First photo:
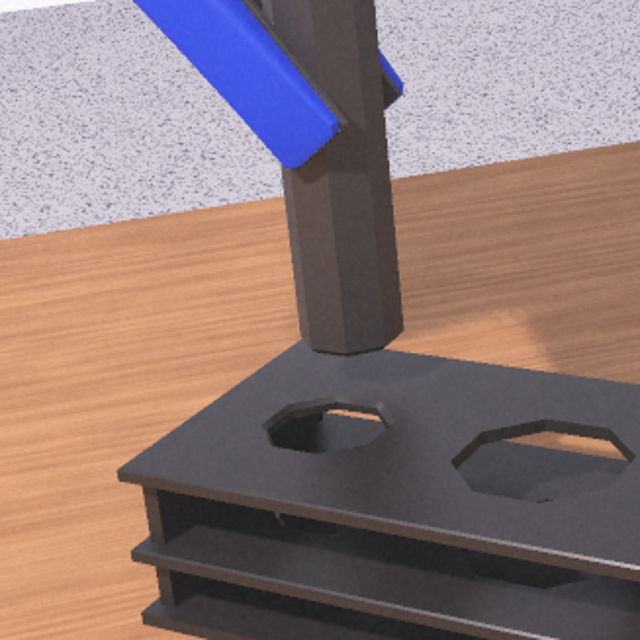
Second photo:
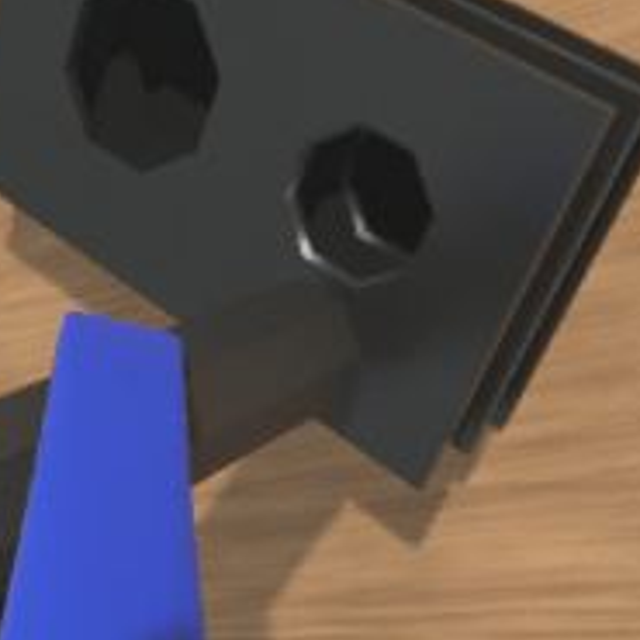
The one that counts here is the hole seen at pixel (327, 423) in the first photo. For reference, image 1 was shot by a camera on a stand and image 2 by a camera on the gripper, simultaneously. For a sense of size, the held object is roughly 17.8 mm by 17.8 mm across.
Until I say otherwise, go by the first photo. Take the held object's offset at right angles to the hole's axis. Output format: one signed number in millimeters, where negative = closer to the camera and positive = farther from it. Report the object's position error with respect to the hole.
17
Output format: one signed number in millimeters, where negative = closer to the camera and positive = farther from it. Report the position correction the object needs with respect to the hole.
-17
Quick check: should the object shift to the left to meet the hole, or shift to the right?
It should shift to the left.
